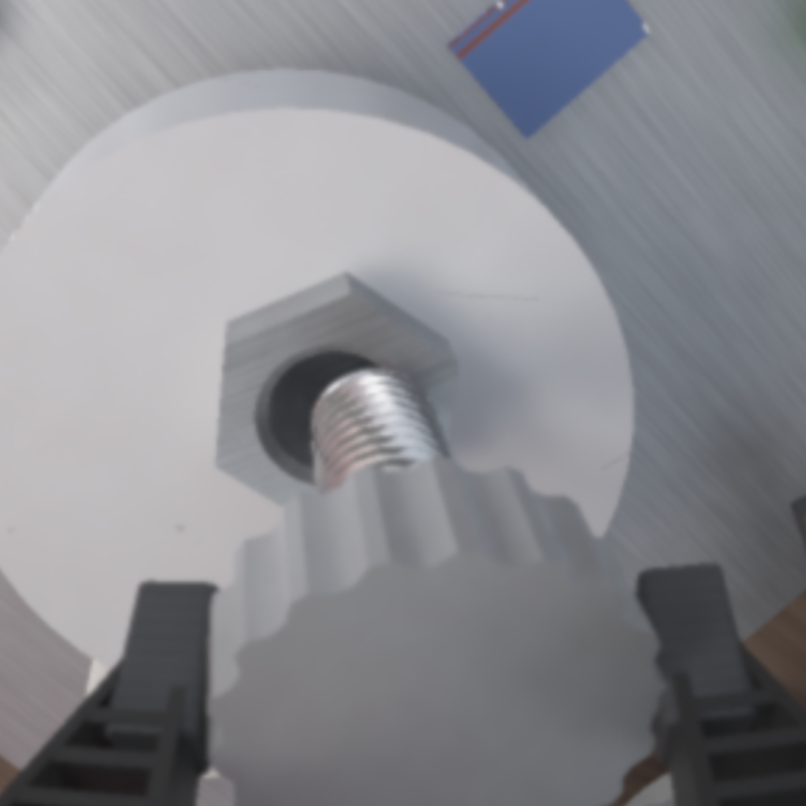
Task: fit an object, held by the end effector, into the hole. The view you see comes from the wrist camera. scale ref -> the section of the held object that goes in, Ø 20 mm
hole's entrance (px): x=335, y=418
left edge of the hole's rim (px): x=268, y=428
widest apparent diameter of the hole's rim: 135 px
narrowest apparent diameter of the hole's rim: 120 px
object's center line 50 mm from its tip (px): x=417, y=621
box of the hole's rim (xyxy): [267, 356, 402, 476]
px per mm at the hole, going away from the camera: 5.7
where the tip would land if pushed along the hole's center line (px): x=372, y=419
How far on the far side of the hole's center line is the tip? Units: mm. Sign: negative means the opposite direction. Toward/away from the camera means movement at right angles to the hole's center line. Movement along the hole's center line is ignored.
1.2
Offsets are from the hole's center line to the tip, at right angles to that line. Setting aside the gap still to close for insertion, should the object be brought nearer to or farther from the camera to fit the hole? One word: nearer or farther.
nearer
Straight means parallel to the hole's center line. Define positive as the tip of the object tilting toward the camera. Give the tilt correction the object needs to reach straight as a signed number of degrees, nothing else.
-2
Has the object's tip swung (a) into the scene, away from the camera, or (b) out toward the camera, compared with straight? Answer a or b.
b
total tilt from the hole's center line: 2°
